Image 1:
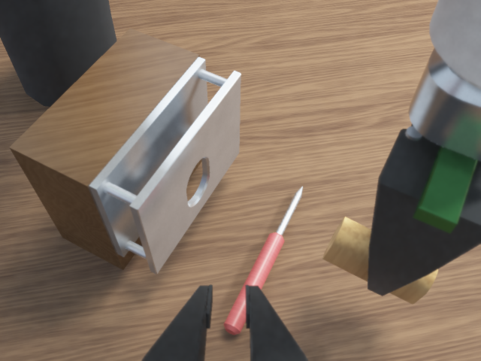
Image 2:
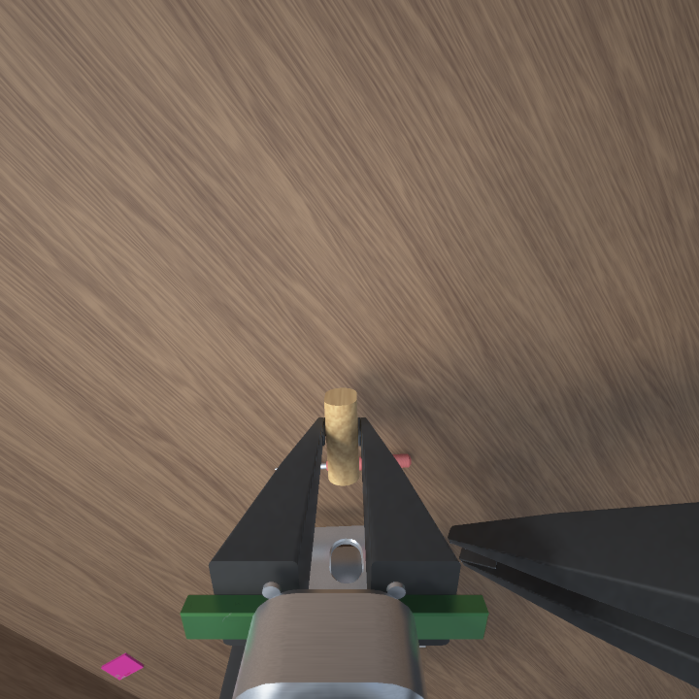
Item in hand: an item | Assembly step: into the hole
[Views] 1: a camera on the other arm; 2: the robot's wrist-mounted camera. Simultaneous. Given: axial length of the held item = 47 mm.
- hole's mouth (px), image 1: [198, 182]
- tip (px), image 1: [333, 238]
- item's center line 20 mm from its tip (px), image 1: [371, 256]
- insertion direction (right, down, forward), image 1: [-0.88, -0.40, 0.26]
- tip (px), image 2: [344, 471]
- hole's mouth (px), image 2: [346, 559]
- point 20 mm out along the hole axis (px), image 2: [346, 537]
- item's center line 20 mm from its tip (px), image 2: [342, 440]
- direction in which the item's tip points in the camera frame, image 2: [0.04, 0.97, 0.22]
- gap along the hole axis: 76.3 mm
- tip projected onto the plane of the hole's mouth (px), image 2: [344, 564]
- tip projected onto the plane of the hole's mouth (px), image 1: [199, 176]
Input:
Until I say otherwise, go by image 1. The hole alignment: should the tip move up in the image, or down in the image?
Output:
down
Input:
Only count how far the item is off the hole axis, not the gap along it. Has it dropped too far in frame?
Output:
No
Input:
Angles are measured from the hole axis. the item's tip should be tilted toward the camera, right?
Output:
no
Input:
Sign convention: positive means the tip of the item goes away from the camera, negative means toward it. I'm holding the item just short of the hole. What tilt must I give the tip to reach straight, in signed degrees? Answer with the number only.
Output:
7
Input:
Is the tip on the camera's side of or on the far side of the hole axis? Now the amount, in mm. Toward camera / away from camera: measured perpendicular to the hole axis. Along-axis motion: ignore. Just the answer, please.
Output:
2.4 mm to the camera's side
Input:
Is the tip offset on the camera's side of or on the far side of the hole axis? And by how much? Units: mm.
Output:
2.4 mm to the camera's side
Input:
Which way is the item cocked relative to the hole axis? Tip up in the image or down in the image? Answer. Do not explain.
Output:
up
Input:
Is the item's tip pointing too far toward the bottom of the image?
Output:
No
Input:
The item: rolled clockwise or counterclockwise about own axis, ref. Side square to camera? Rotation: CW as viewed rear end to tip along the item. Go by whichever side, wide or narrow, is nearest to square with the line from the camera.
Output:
clockwise
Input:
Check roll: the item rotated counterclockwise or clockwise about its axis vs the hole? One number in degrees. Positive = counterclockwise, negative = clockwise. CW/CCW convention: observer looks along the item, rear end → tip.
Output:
-3
